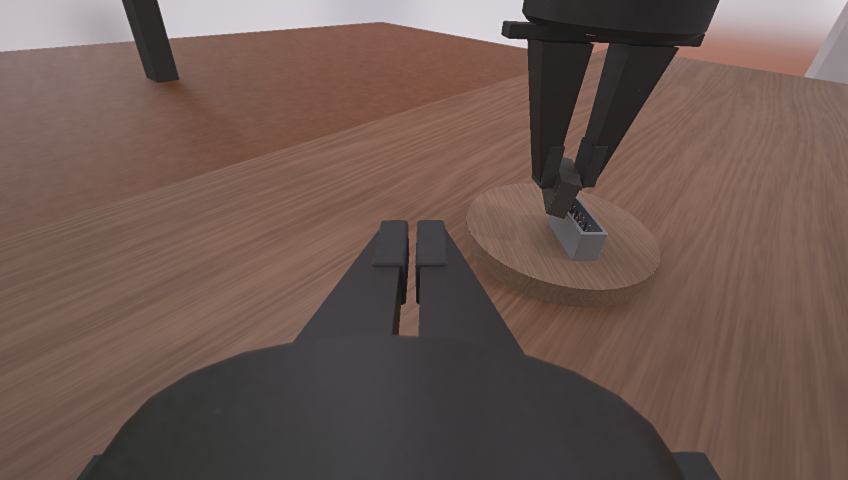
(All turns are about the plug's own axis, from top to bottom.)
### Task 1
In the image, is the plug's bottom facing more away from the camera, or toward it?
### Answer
away
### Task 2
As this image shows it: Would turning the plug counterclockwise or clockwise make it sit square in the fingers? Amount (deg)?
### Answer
counterclockwise, 19°
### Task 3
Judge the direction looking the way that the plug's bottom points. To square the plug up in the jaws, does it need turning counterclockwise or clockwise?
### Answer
counterclockwise
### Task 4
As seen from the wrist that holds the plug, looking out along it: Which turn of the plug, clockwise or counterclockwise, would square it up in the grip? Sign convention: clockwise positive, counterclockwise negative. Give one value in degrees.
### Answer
-19
